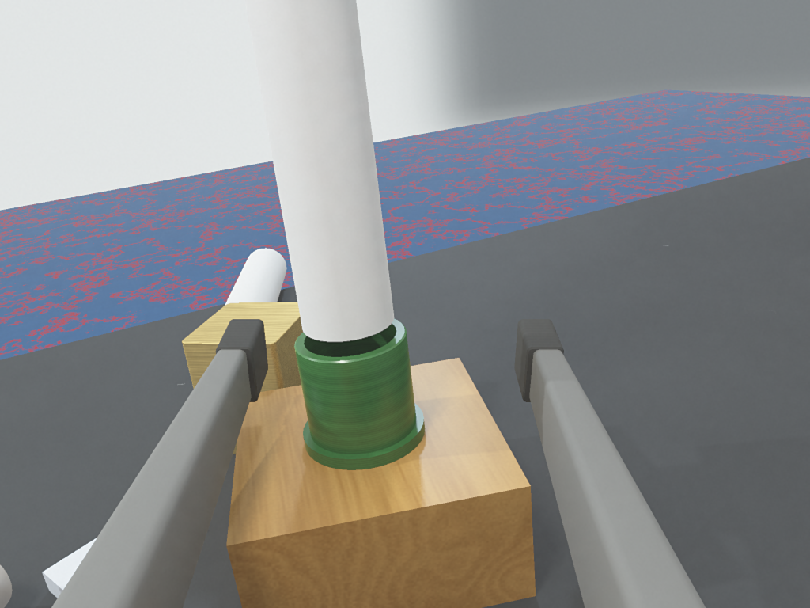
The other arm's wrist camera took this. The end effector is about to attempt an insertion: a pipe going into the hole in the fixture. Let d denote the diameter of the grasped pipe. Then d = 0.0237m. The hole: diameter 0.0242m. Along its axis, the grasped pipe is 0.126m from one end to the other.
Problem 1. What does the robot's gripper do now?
It's lined up and straight, so guide it straight in.
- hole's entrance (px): (350,335)
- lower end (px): (348,321)
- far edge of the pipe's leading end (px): (345,304)
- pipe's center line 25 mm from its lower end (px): (334,228)
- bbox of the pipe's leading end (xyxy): [302, 303, 394, 341]
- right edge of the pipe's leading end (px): (393,314)
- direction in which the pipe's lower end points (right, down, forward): [0.10, 0.92, 0.38]
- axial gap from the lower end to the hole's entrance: 4 mm
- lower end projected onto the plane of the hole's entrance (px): (350,335)
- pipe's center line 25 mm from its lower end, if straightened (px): (334,228)
